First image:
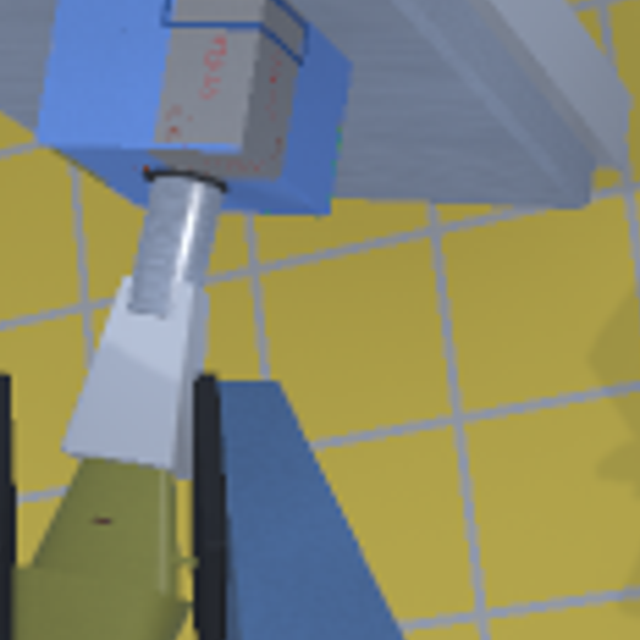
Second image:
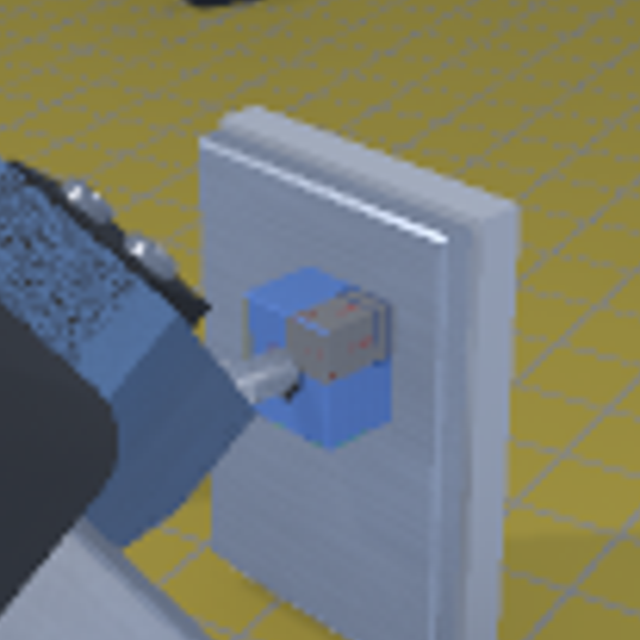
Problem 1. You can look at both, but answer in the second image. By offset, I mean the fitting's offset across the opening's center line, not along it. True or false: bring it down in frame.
True
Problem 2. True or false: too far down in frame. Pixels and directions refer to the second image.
False
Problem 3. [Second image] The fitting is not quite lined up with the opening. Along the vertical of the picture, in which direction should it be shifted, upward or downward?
Downward
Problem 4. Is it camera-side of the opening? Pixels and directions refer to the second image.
Yes.
